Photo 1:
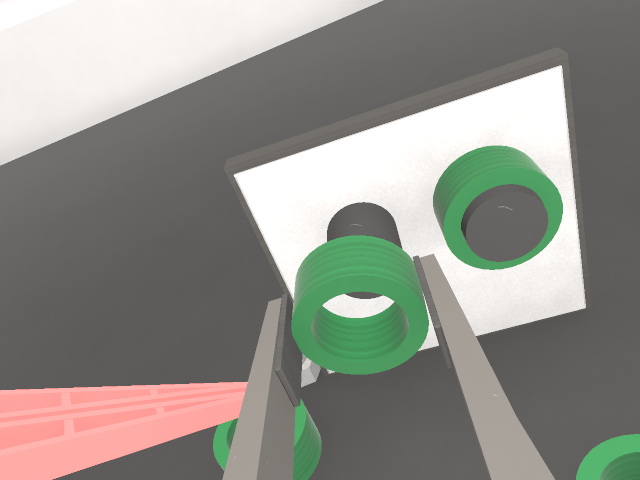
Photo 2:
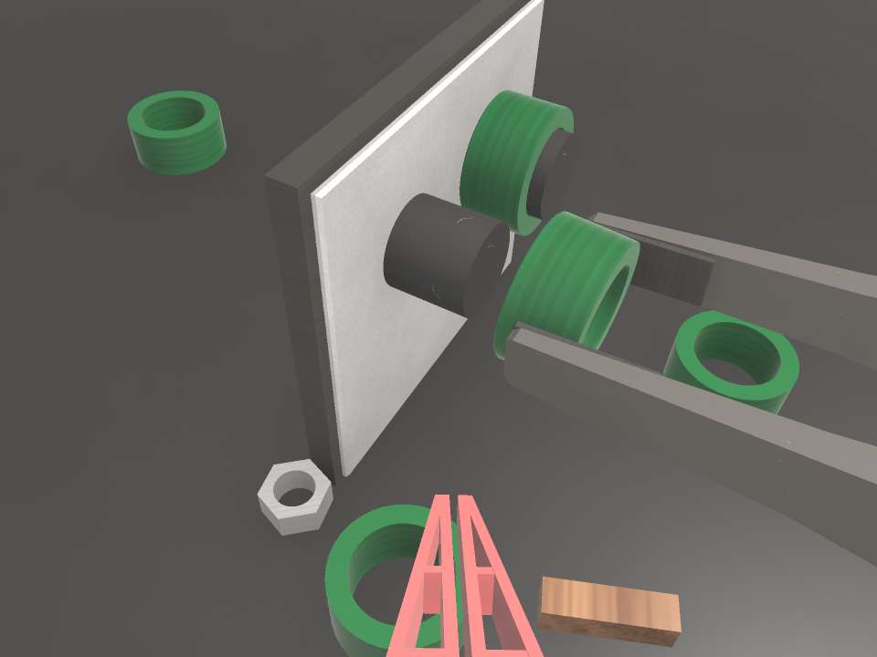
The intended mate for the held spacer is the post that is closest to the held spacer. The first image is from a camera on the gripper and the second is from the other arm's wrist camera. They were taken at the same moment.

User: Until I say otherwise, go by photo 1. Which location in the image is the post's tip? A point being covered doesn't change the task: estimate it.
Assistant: [367, 268]
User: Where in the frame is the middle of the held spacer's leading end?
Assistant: [357, 285]
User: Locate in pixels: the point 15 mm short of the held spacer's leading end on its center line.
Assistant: [359, 324]
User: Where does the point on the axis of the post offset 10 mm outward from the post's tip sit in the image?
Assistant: [370, 288]
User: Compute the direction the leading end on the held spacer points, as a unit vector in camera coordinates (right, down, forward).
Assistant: [0.02, -0.57, 0.82]
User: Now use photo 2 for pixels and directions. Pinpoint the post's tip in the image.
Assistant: [487, 271]
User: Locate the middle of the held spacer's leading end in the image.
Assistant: [532, 285]
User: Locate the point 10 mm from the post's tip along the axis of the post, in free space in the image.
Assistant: [527, 286]
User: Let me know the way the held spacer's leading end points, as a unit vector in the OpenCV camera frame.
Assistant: [-0.85, -0.43, 0.32]
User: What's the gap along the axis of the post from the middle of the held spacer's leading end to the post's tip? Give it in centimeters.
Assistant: 1.21 cm
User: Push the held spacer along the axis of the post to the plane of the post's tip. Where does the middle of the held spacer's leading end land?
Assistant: [482, 265]
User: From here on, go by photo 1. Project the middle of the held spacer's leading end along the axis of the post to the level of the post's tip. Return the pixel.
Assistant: [354, 261]
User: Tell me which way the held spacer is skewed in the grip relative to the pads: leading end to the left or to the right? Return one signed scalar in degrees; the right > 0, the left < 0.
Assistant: 3
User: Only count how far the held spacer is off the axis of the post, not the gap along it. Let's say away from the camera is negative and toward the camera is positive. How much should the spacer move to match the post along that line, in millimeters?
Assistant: -3.2 mm
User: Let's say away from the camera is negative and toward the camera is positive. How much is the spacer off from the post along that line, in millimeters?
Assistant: +3.2 mm
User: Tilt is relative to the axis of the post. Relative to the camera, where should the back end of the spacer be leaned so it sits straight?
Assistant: Toward the camera
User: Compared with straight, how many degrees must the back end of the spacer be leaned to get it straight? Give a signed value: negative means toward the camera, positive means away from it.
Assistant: -3°
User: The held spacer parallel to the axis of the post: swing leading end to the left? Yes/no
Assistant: Yes
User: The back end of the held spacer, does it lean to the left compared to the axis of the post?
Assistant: Yes
